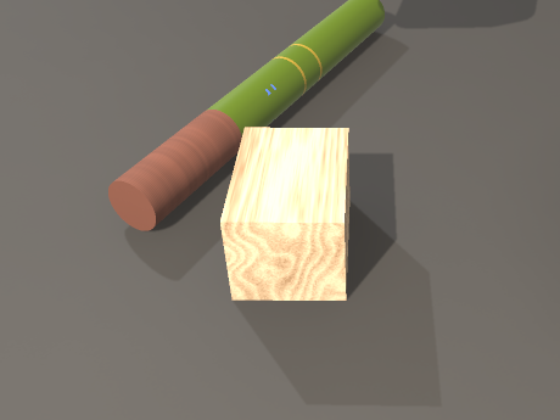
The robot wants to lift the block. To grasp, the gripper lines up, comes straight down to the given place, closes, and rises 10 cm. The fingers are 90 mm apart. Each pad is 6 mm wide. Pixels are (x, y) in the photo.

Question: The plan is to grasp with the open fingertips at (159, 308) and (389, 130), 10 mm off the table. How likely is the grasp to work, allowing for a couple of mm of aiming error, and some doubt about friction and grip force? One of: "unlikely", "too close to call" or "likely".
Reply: too close to call
